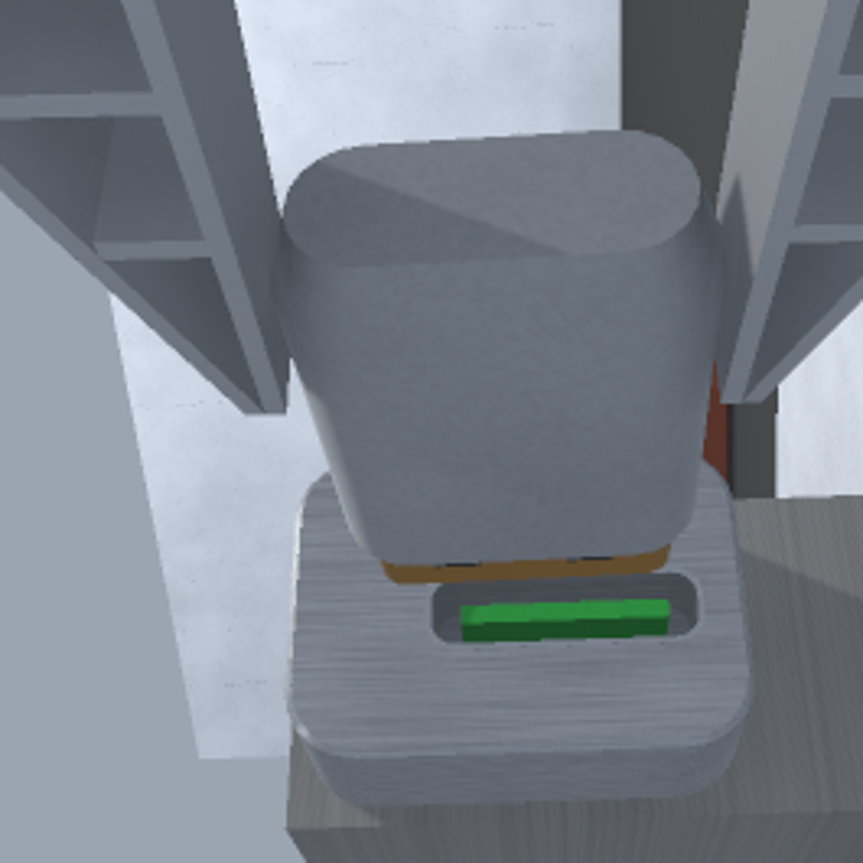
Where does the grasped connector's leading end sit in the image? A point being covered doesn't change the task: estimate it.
(525, 548)
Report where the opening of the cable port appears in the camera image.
(564, 607)
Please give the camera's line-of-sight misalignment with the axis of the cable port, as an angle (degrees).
26
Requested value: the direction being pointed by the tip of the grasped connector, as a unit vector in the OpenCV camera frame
[0.06, 0.49, 0.87]
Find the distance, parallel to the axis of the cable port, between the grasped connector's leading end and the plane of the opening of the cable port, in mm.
13.7 mm
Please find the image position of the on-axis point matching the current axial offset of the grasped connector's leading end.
(564, 546)
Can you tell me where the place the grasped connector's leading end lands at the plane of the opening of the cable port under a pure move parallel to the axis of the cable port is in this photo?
(528, 609)
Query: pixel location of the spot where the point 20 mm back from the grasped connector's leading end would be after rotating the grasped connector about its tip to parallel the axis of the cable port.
(519, 434)
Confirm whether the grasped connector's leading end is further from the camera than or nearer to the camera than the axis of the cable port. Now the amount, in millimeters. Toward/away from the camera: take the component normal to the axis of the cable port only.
0.2 mm nearer
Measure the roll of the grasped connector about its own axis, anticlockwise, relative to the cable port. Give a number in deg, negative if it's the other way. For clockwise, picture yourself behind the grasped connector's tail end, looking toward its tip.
0
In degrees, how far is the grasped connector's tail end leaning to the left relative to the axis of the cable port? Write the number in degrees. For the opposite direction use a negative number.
+1
